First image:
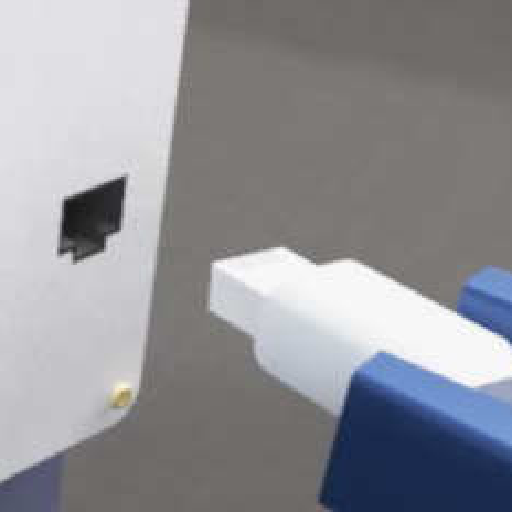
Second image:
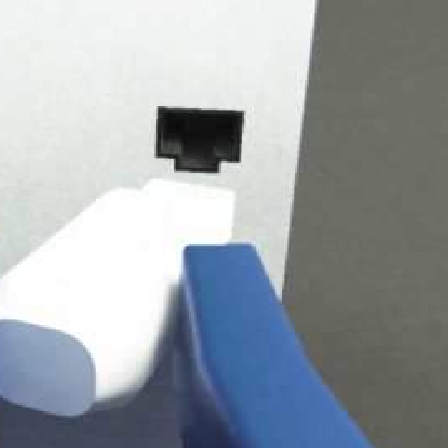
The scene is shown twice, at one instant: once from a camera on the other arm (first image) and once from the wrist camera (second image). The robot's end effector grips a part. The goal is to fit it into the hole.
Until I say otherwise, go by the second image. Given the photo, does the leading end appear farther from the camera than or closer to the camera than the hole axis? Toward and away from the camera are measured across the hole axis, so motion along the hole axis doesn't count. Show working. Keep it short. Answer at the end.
The second image: leading end at (192, 206), hole at (198, 134)
The first image: leading end at (244, 278), hole at (92, 215)
Let g be the gap along the axis, d the offset away from the second image's camera, and s the offset to the right in the second image
s ≈ 0.0 mm
In the second image it looks 10.1 mm out along the axis: 0.38 g + 0.93 d = 10.1
In the first image it looks 23.0 mm out along the axis: 0.8 g + 0.29 d + 0.52 s = 23.0
Solving: g = 29.1 mm, d = -1.0 mm
=> Closer
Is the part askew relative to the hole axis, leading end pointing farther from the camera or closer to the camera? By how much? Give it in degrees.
Farther, 5°
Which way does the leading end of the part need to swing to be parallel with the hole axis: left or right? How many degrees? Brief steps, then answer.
Leading end at (192, 206)
30 mm back along its center line: (110, 292)
If it were straight, that would be at (182, 323)
The difference has a component of 74.8 px left
At about 8.77 px/mm, that's 74.8 / 8.77 = 8.5 mm
Its rear end leans asin(8.5 / 30) = 16° that way, so its leading end points right
=> Left, 16°
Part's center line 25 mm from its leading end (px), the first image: (358, 344)
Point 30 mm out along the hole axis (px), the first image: (249, 286)
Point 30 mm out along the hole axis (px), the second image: (192, 215)
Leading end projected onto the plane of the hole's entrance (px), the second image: (199, 129)
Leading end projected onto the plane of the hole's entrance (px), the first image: (93, 210)
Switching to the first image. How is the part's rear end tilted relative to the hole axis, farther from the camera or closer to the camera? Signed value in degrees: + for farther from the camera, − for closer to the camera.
-17
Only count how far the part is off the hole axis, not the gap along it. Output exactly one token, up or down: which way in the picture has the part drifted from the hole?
up
